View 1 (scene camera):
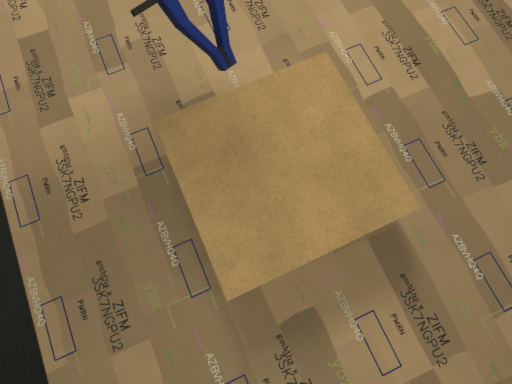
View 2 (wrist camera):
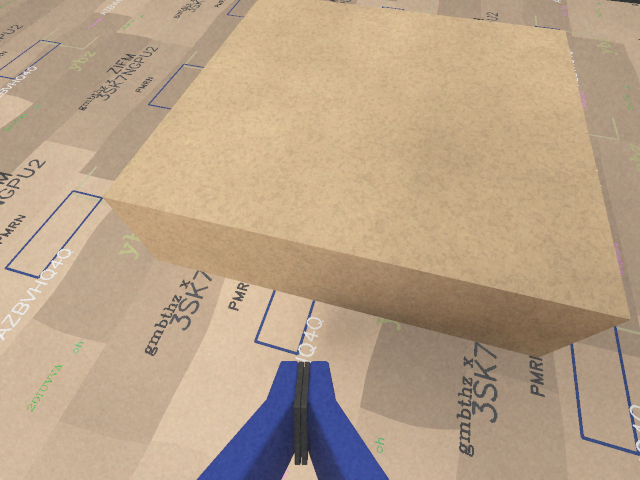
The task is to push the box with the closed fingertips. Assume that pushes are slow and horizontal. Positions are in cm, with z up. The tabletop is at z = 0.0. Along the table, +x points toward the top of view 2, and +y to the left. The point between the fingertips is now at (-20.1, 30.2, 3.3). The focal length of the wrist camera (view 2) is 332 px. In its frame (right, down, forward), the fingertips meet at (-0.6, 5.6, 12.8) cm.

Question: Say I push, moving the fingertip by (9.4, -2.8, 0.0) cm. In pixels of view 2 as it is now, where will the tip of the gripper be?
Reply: (360, 195)

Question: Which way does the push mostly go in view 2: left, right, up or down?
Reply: up

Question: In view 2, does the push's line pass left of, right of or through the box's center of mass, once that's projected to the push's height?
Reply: Through it

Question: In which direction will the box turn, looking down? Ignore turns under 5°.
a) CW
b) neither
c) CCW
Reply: b

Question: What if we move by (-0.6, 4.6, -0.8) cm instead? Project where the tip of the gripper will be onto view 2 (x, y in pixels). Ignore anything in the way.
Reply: (187, 404)
